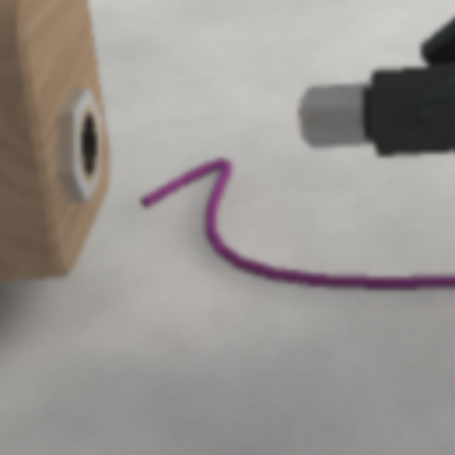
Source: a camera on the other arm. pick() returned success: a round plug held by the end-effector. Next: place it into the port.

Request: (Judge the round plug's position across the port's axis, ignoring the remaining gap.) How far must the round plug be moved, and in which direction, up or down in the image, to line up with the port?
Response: 3.1 mm down

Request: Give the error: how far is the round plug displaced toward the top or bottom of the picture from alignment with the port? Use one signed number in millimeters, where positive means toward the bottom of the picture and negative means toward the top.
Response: -3.1 mm

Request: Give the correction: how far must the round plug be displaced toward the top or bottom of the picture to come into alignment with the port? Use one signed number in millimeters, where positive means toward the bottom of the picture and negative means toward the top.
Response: +3.1 mm

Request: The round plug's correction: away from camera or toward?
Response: Away from the camera.

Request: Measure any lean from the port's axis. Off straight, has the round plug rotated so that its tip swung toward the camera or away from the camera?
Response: Away from the camera

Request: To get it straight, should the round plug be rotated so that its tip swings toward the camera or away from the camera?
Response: Toward the camera
